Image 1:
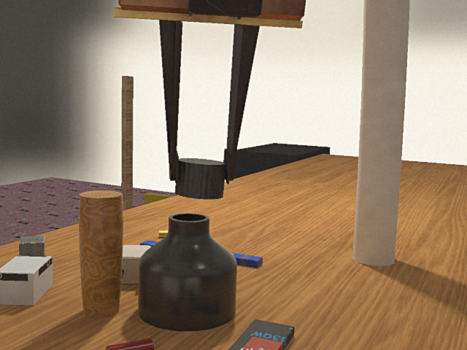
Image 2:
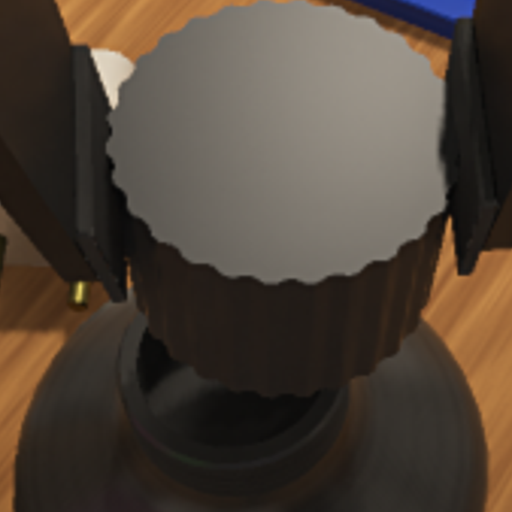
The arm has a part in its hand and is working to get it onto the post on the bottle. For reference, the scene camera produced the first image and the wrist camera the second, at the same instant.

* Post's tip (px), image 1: (189, 217)
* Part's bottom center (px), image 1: (199, 194)
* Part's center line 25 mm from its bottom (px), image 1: (201, 163)
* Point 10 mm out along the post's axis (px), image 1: (189, 204)
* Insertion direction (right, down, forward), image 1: [-0.03, 0.99, 0.15]
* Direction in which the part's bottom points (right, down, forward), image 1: [-0.09, 0.99, 0.13]
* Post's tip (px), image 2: (232, 357)
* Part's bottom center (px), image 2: (282, 260)
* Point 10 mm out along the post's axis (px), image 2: (226, 323)
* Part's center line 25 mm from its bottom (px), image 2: (285, 141)
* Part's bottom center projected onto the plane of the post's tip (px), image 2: (288, 324)
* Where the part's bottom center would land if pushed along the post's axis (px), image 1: (198, 215)
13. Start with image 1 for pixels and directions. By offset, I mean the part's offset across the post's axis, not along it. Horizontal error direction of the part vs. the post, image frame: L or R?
R
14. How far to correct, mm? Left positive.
7.3 mm
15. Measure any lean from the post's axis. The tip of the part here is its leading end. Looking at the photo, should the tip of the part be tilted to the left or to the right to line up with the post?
To the right.
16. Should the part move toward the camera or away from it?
toward
